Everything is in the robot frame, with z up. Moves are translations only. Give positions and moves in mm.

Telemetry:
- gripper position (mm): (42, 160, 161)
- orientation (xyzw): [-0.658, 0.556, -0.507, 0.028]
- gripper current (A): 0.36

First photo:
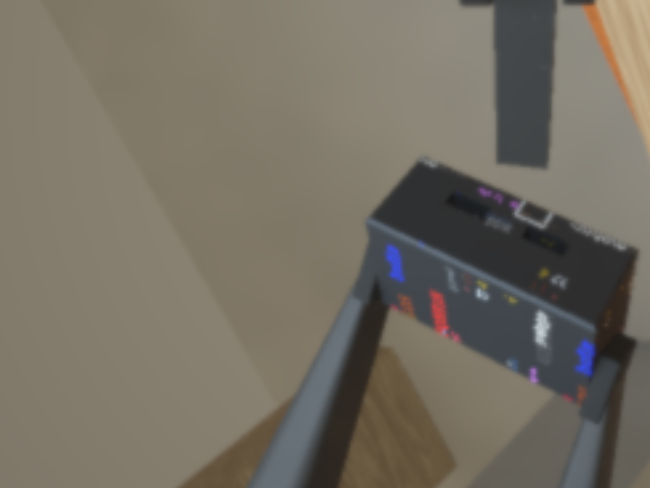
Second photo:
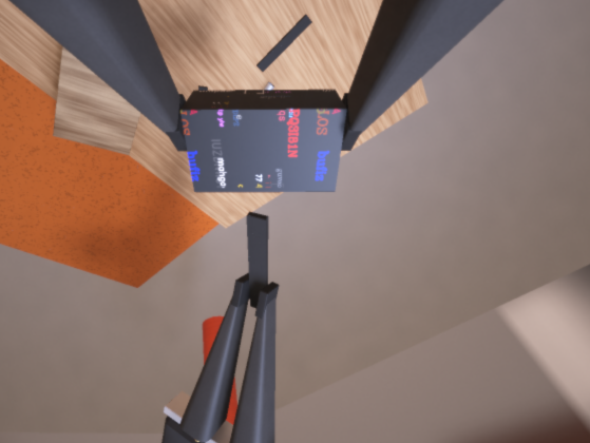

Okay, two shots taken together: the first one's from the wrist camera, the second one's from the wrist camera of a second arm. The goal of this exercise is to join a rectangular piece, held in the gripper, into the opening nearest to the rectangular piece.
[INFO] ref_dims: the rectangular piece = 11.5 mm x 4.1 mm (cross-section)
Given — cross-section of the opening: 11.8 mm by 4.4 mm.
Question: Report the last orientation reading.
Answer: [-0.658, 0.556, -0.507, 0.028]
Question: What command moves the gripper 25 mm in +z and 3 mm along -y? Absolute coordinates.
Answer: (42, 157, 186)
